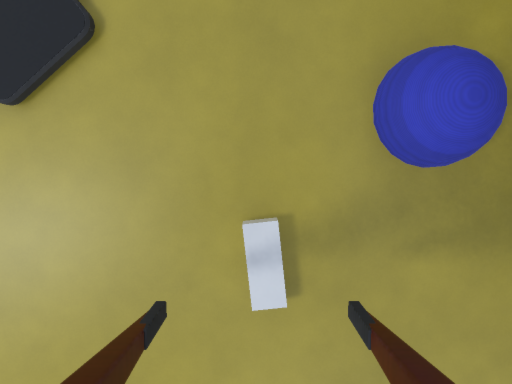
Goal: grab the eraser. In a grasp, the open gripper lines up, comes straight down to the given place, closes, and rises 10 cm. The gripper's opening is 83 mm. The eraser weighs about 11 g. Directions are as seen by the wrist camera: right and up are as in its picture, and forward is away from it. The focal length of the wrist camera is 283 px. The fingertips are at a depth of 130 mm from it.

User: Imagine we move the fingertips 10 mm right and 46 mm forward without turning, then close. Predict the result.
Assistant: It's held firmly, and lifts cleanly.

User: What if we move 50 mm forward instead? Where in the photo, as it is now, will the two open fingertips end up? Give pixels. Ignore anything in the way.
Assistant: (191, 276) and (322, 276)

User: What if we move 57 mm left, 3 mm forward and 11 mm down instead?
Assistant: (47, 329) and (223, 329)

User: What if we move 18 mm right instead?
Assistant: (206, 309) and (387, 309)
